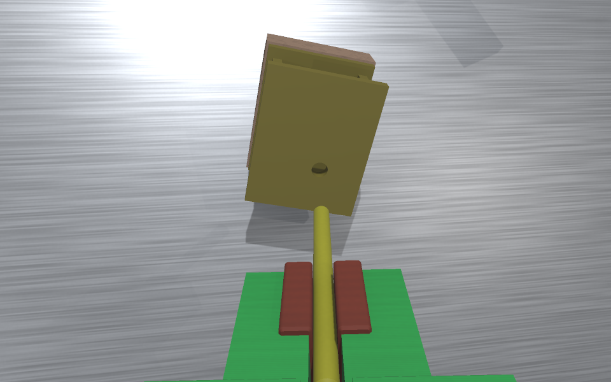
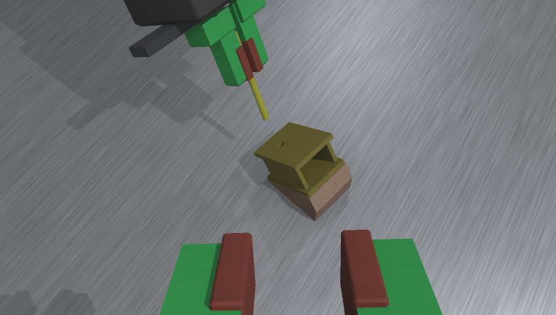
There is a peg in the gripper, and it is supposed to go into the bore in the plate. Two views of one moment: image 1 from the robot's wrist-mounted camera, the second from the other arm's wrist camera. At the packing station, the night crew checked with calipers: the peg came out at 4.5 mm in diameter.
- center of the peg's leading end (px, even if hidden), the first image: (321, 212)
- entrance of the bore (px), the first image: (319, 169)
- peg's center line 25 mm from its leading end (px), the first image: (322, 261)
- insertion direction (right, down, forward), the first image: [-0.05, -0.48, 0.87]
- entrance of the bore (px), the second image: (280, 144)
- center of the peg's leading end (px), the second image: (266, 119)
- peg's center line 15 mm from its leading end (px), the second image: (259, 99)
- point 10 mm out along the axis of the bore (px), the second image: (275, 133)
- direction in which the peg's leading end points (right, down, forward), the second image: [0.31, 0.79, 0.53]
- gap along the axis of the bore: 2.08 cm
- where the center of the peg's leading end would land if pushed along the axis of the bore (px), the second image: (278, 143)
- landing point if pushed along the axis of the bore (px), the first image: (315, 178)

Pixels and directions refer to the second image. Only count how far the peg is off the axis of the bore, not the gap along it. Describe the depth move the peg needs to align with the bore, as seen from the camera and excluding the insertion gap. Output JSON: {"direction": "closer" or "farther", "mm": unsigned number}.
{"direction": "closer", "mm": 3.1}

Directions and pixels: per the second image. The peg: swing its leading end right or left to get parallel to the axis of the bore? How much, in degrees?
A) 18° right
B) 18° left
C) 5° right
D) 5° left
C
